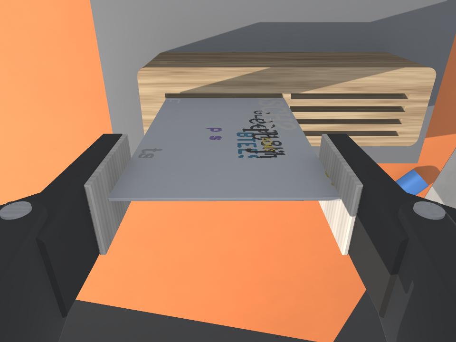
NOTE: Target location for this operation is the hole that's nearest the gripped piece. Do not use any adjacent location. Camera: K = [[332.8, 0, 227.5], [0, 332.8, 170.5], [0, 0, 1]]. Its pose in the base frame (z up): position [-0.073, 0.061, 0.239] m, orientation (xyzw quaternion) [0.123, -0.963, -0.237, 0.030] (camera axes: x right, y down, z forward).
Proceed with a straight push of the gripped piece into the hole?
Yes. It's lined up and straight, so slide it straight in.

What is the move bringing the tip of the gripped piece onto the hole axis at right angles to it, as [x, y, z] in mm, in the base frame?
[0.4, 0.1, 0.0]

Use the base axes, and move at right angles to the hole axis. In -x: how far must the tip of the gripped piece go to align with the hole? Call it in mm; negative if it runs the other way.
0

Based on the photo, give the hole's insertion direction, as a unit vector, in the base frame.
[0.00, 0.00, -1.00]

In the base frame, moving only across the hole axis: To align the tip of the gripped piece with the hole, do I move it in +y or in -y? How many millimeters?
0 mm

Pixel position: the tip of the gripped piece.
(225, 98)

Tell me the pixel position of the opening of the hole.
(224, 96)

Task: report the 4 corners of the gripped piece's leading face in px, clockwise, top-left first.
(169, 97), (280, 97), (280, 99), (169, 99)

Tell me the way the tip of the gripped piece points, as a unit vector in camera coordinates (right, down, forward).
[0.00, -0.46, 0.89]

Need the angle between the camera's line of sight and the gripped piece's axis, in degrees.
15.4

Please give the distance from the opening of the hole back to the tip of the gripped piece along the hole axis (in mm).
4

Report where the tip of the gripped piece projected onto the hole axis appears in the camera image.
(224, 98)

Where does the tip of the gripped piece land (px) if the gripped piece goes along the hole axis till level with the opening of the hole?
(225, 96)
